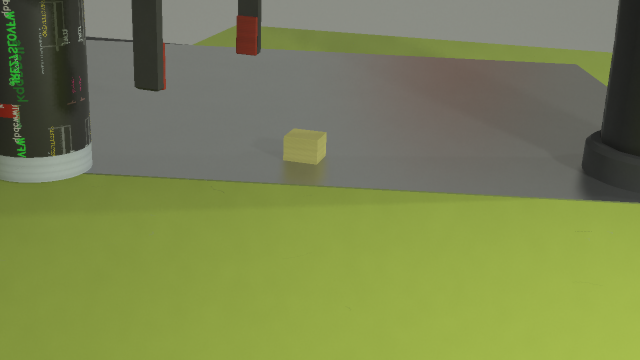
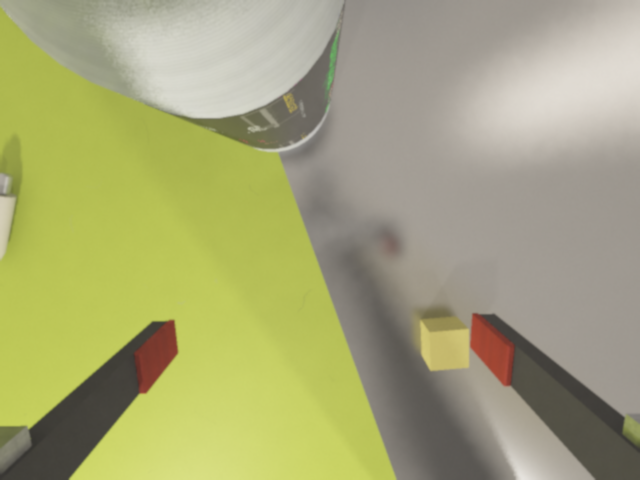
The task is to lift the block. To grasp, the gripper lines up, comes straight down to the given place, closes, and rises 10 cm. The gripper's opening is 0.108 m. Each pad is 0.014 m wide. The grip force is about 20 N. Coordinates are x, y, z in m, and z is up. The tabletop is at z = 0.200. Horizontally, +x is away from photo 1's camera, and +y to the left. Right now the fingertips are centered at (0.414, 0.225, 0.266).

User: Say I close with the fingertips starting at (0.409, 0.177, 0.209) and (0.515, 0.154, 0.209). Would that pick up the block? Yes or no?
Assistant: Yes
